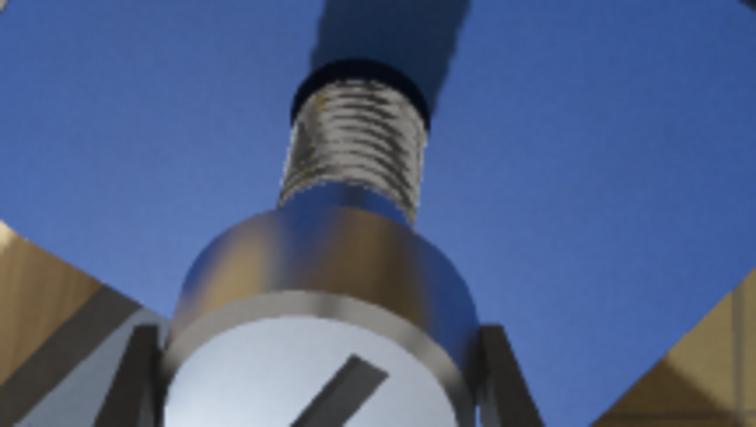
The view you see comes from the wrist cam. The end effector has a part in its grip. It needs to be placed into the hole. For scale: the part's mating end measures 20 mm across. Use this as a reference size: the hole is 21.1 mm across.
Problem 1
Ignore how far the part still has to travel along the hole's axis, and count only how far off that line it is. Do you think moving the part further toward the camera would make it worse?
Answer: No
